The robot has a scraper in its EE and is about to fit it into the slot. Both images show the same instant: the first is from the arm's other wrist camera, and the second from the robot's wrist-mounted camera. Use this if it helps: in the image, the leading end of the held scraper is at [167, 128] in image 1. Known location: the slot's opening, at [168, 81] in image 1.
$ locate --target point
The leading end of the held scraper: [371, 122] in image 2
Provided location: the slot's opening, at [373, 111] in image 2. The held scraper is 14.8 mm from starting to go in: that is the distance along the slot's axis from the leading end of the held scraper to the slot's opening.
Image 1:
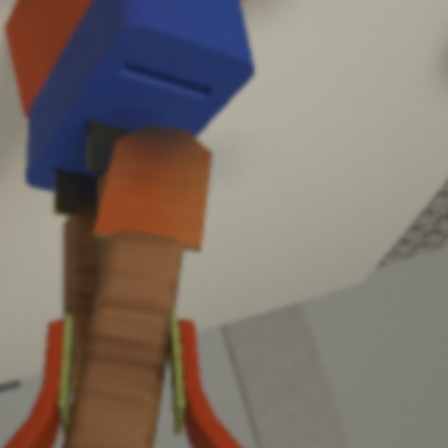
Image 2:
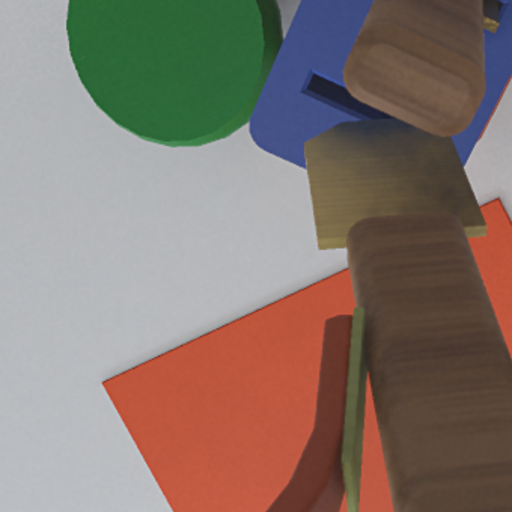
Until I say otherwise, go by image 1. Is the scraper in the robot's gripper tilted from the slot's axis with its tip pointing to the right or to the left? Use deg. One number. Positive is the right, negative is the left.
10.4
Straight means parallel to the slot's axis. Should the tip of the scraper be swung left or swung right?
It should be swung left.
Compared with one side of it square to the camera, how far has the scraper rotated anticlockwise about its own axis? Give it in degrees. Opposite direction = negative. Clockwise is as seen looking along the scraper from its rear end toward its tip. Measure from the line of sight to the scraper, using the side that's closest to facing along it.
3.6
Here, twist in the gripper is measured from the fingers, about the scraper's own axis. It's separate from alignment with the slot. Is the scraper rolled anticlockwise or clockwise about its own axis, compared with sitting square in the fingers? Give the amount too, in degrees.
1.2° clockwise
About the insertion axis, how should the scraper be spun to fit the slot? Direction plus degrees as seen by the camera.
CW 25.2°
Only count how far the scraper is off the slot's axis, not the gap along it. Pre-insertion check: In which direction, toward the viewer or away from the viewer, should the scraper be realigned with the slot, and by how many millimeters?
Toward the viewer, 2.2 mm
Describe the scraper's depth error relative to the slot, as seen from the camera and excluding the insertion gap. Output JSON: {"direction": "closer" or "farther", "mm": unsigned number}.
{"direction": "farther", "mm": 2.2}
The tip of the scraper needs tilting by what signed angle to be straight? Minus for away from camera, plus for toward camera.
+11.0°
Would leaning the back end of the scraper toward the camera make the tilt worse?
Yes
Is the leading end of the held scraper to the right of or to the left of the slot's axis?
left
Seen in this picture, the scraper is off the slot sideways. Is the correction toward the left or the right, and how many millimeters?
Toward the right, 1.4 mm
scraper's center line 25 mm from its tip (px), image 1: [155, 197]
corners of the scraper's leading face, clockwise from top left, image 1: [148, 124], [187, 130], [187, 132], [148, 127]
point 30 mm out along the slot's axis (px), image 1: [177, 170]
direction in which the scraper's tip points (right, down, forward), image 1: [0.18, -0.77, 0.61]
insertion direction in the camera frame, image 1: [-0.03, -0.87, 0.48]
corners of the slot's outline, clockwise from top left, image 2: [312, 74], [440, 132], [432, 148], [305, 90]
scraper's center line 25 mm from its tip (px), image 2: [390, 191]
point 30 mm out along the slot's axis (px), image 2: [357, 162]
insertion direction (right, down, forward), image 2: [0.04, -0.32, 0.95]
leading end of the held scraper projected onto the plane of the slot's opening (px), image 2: [378, 99]
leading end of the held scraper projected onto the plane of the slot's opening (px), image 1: [164, 86]
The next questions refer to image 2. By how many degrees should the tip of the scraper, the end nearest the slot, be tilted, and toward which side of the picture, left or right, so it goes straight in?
14.0° to the right
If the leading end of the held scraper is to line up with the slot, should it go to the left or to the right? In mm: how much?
0.4 mm left
